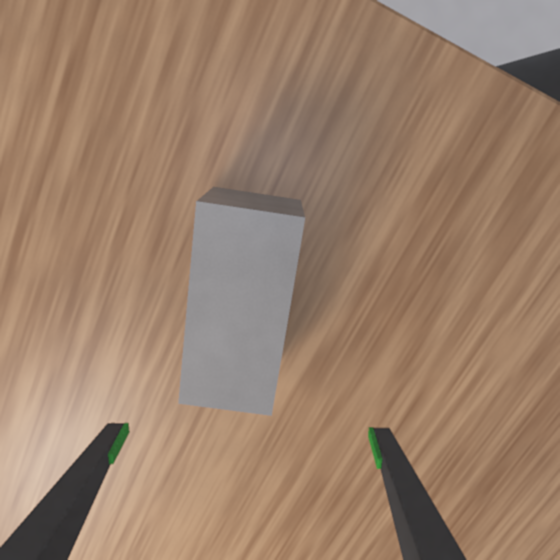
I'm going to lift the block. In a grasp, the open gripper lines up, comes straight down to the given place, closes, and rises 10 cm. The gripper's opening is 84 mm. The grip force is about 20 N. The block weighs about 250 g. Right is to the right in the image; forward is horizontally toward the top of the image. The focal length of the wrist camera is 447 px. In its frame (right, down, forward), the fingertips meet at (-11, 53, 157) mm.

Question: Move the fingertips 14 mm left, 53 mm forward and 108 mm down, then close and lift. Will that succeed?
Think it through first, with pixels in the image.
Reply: Open fingertips: (157, 219) and (312, 221)
Their height above the table: 14 mm
Way in: clear.
The fingers overlap it by 39 mm from their tips.
Width at the pads: 49 mm
Once gripped, the pads press on it head-on.
Weight: about 250 g
Center of mass: (241, 298), 41 mm horizontally from the middle of where it's gripped
The pads can hold that.
Answer: Yes.
